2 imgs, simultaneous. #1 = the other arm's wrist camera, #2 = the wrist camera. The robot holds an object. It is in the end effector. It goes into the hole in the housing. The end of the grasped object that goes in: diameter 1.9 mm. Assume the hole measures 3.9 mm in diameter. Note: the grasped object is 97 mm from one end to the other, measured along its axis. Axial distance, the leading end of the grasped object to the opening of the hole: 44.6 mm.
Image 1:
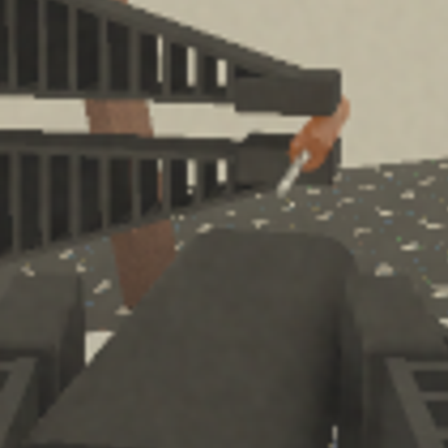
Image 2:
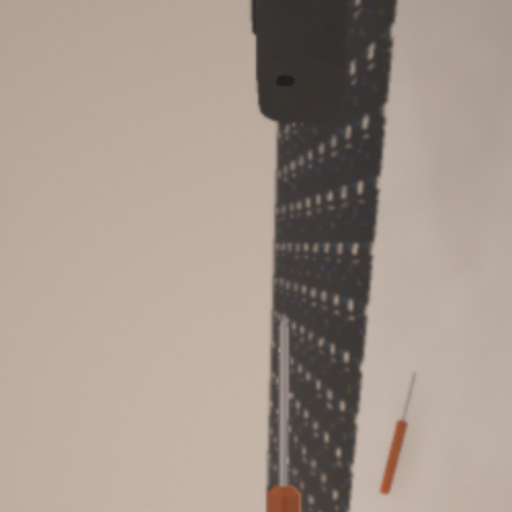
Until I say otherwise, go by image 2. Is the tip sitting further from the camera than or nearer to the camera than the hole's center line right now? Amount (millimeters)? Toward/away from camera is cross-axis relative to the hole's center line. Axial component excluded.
nearer, 0.8 mm
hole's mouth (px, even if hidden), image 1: (235, 271)
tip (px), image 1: (279, 194)
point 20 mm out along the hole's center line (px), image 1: (260, 232)
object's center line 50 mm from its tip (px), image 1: (314, 141)
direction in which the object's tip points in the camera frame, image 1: [-0.18, 0.15, -0.97]
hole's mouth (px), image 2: (285, 81)
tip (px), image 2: (284, 313)
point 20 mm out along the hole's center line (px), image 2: (284, 188)
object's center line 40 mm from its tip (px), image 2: (283, 503)
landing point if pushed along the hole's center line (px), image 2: (285, 79)
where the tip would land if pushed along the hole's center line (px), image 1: (229, 270)

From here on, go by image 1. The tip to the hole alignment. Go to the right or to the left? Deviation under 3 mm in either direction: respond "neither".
neither
